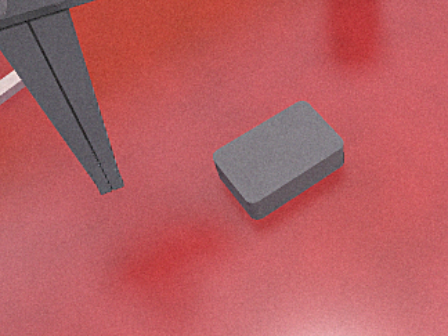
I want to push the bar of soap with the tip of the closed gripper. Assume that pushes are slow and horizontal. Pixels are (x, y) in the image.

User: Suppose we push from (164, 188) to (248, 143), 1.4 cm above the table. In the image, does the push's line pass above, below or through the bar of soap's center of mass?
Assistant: Above it

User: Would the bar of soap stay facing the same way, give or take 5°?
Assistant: No.
